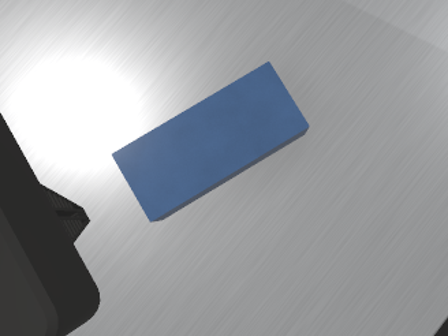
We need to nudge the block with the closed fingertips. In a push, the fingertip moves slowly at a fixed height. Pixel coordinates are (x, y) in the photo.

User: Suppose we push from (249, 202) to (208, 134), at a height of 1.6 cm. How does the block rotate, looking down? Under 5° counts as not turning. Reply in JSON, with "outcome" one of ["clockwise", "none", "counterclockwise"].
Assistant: {"outcome": "none"}
